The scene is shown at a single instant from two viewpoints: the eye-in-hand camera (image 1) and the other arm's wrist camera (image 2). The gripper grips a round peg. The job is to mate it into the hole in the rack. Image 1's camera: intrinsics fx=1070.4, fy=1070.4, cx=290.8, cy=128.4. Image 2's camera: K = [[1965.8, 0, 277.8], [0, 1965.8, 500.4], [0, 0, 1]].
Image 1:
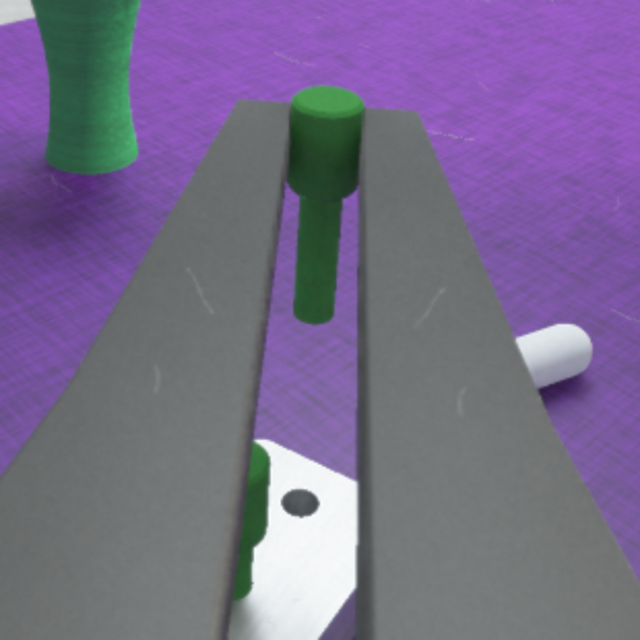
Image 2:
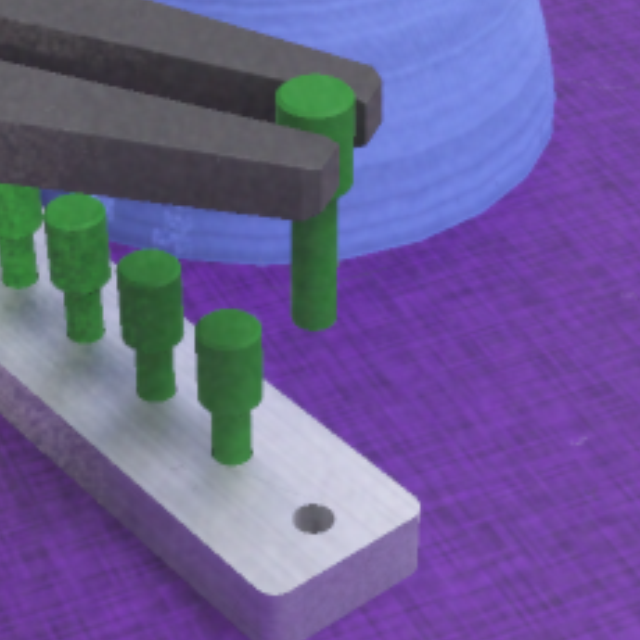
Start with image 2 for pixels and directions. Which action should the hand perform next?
It's lined up and straight, so push it straight in.
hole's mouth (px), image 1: [300, 502]
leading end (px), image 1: [313, 312]
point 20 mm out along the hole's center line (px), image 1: [307, 389]
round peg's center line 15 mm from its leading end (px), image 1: [320, 209]
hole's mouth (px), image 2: [313, 518]
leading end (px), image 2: [314, 316]
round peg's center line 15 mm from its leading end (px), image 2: [314, 209]
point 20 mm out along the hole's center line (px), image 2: [314, 398]
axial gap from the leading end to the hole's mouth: 32 mm
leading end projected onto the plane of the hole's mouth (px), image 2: [313, 518]
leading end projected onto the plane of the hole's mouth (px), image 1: [300, 503]
